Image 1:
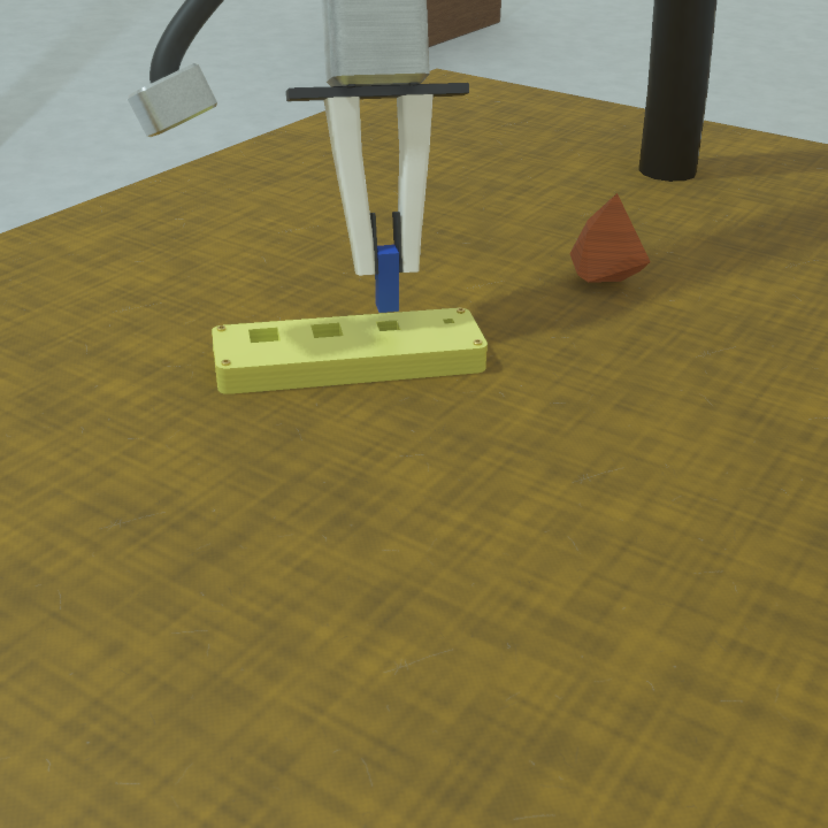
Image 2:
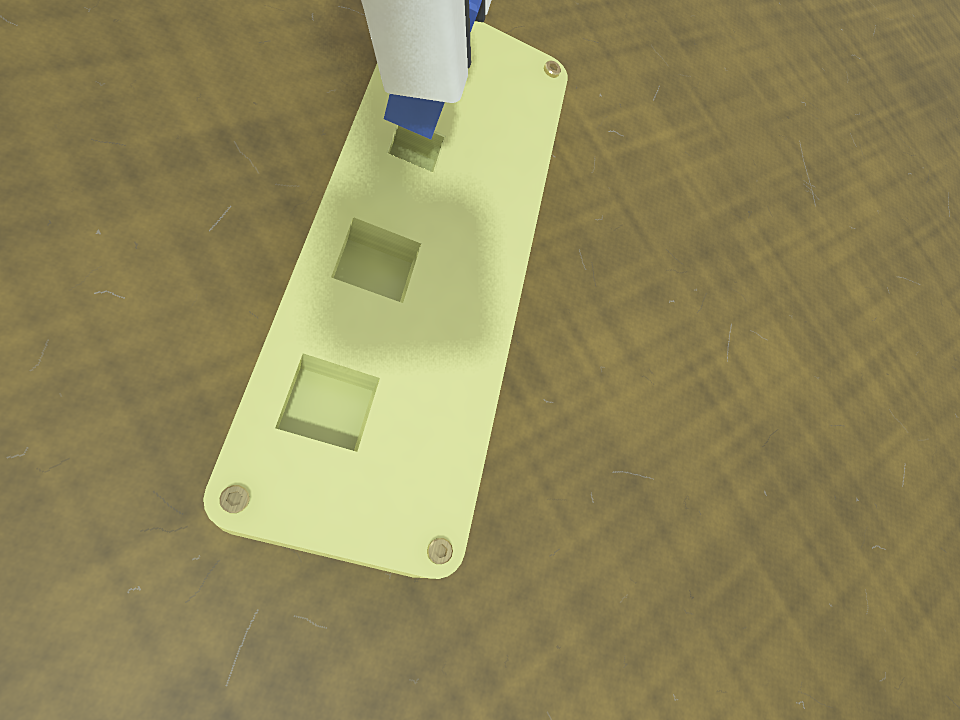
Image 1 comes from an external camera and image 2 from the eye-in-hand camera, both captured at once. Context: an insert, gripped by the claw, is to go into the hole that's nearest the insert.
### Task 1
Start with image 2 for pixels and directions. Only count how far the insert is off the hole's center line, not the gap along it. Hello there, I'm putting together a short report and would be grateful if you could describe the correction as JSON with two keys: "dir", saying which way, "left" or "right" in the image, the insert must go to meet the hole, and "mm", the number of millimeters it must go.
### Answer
{"dir": "right", "mm": 3.2}
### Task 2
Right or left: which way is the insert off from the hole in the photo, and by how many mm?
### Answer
Left, 3.2 mm
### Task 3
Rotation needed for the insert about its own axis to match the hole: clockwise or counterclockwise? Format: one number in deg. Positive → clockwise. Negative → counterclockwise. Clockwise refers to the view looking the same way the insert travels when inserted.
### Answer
0.0
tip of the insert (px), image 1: [387, 308]
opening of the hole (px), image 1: [388, 325]
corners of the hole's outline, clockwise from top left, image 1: [376, 321], [396, 320], [400, 329], [379, 331]
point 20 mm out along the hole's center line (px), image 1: [388, 294]
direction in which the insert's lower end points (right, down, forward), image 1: [0.00, 0.86, 0.52]
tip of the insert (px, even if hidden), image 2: [413, 112]
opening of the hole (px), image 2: [417, 144]
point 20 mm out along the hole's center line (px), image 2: [437, 86]
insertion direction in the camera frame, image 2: [-0.34, 0.30, 0.89]
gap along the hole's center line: 9.5 mm
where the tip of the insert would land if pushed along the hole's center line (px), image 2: [405, 139]
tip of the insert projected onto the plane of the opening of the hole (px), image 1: [387, 323]
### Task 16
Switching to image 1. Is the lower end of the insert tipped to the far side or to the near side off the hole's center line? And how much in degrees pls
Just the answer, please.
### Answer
0.3 degrees to the near side
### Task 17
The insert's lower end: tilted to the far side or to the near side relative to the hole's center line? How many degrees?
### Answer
0.3 degrees to the near side
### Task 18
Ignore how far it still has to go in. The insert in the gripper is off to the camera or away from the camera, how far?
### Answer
Away from the camera, 3.2 mm.
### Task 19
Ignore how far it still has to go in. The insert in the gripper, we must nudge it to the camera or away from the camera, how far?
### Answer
To the camera, 3.2 mm.
